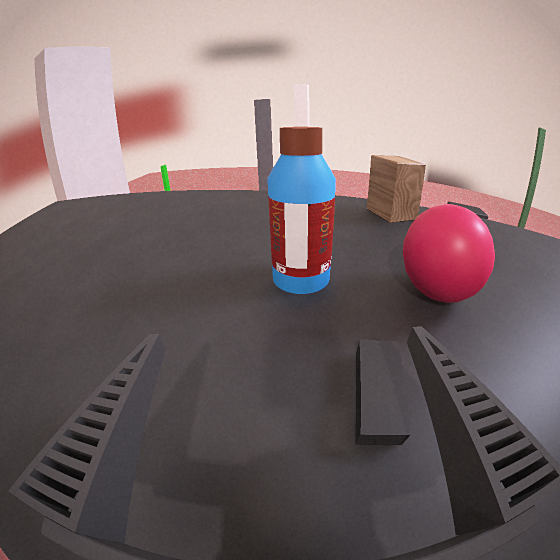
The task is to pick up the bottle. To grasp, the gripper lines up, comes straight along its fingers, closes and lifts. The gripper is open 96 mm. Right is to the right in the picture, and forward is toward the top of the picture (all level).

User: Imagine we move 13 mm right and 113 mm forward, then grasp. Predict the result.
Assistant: It's held firmly, and lifts cleanly.

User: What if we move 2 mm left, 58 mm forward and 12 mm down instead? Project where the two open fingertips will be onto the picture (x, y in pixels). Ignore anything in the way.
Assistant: (197, 282) and (363, 277)

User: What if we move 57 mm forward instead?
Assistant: (196, 264) and (370, 259)

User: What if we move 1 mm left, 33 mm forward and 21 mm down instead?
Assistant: (191, 323) and (374, 318)
